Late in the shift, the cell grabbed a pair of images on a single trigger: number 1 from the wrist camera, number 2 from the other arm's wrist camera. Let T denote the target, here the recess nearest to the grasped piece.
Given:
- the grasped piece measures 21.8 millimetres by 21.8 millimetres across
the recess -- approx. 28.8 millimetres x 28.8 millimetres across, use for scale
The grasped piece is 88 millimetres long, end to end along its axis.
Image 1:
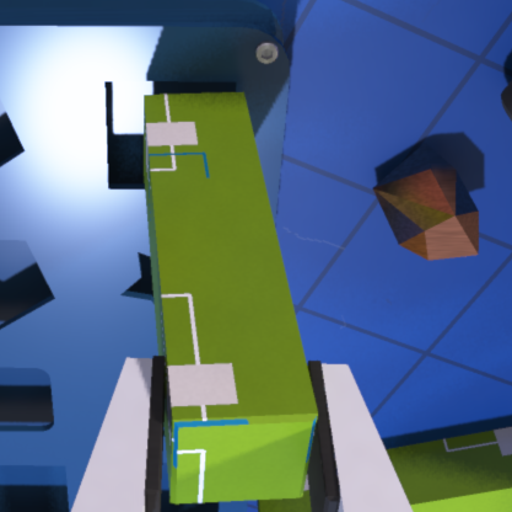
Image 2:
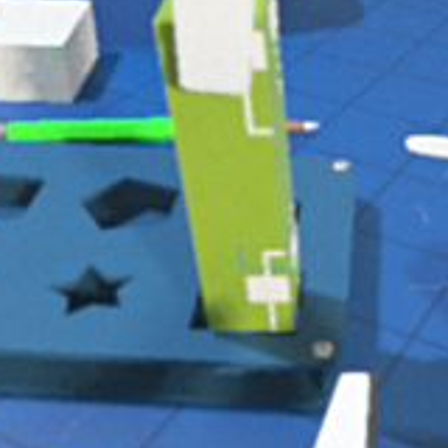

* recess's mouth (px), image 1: (169, 137)
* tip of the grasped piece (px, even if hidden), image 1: (192, 132)
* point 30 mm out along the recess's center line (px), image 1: (170, 216)
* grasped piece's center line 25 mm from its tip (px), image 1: (202, 204)
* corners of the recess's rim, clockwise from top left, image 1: (104, 81), (236, 81), (229, 190), (107, 189)
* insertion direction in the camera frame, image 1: [0.01, -0.60, 0.80]
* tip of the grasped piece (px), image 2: (256, 304)
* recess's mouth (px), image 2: (249, 298)
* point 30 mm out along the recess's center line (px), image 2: (246, 208)
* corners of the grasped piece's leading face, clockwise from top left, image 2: (225, 280), (296, 280), (289, 330), (213, 330)
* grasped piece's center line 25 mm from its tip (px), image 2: (246, 232)
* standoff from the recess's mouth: 2.1 mm
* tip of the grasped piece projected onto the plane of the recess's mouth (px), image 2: (256, 310)
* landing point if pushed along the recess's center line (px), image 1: (191, 127)

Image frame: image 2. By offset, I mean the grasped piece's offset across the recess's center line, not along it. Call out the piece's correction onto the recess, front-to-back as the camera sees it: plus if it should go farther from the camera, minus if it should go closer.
+5.4 mm

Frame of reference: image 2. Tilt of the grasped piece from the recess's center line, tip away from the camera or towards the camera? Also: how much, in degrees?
3.2° away

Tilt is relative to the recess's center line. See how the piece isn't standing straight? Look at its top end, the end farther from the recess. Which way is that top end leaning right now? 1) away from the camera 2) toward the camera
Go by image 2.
2

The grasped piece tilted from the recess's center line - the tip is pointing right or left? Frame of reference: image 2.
right

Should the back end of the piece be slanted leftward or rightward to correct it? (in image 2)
It should be slanted rightward.

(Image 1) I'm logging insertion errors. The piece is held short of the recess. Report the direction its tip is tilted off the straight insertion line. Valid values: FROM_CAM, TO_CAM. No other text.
TO_CAM
